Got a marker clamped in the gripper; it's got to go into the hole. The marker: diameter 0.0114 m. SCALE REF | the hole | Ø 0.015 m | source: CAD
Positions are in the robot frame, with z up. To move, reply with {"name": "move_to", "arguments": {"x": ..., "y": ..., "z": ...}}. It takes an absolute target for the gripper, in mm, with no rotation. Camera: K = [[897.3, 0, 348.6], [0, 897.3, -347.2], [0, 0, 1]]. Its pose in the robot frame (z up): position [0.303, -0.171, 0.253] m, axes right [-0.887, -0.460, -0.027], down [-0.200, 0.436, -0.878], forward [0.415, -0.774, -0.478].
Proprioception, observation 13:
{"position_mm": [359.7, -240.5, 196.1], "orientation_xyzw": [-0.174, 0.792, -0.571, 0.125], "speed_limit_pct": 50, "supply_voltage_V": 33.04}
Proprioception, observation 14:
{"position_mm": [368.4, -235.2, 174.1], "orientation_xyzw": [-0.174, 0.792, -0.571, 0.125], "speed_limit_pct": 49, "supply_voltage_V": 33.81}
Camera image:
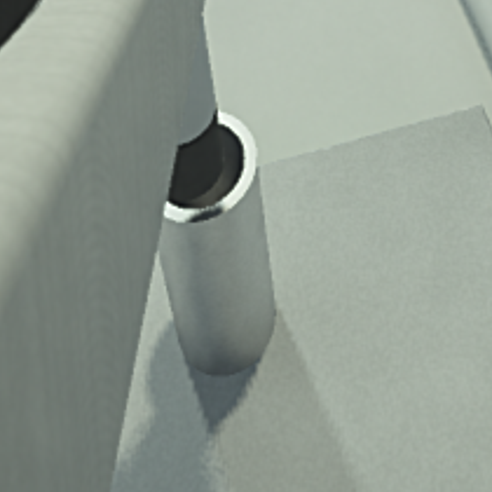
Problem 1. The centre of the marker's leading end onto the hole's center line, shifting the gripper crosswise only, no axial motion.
{"name": "move_to", "arguments": {"x": 370.8, "y": -240.1, "z": 174.1}}
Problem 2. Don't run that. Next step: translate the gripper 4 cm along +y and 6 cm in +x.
{"name": "move_to", "arguments": {"x": 428.4, "y": -195.2, "z": 174.1}}
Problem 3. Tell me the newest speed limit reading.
49%
